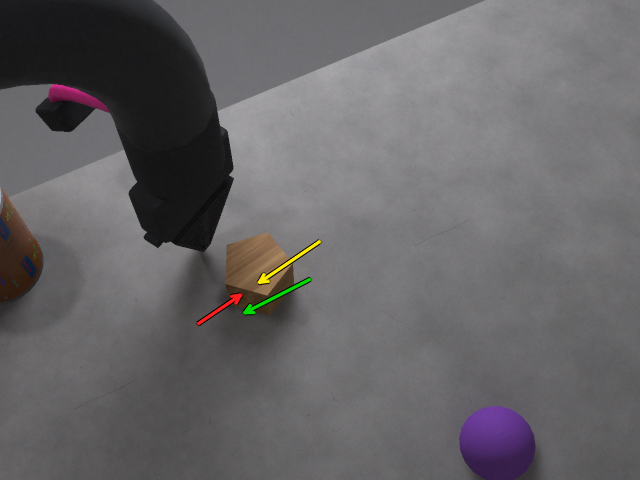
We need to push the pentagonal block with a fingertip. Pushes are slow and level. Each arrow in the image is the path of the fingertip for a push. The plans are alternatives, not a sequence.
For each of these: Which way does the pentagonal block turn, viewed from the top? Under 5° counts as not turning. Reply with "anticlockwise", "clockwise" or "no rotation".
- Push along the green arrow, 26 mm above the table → clockwise
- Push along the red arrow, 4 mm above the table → no rotation
